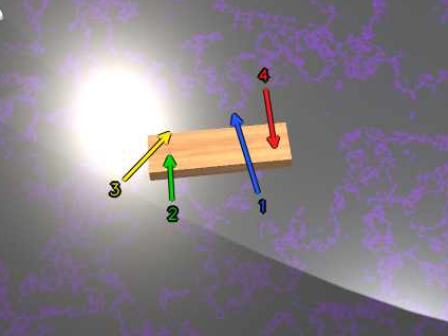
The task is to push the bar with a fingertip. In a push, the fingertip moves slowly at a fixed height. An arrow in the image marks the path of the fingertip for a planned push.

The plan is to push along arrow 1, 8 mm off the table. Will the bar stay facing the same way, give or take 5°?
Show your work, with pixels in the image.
The push goes from (257, 192) to (234, 115).
In the image, it goes mostly up.
The center of mass is at (219, 151).
The push's line passes right of the center of mass.
Pushing up, right of the center of mass, turns it counterclockwise.
Answer: No
